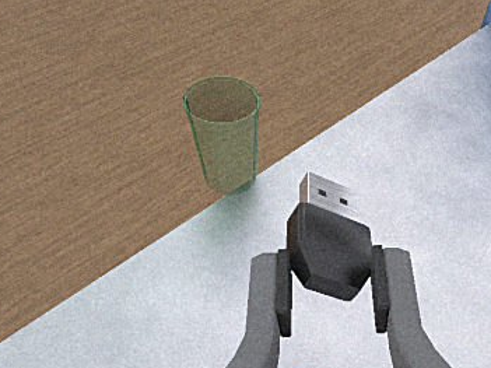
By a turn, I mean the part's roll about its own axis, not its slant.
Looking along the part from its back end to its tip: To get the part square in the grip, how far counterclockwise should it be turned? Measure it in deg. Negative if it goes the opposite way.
31
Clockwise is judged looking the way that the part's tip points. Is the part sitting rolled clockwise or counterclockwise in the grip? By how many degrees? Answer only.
clockwise, 31 degrees
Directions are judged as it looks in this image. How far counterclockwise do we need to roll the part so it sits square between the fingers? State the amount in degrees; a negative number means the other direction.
31
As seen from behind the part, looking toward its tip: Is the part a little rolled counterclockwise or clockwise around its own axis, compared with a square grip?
clockwise
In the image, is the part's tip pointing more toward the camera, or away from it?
away
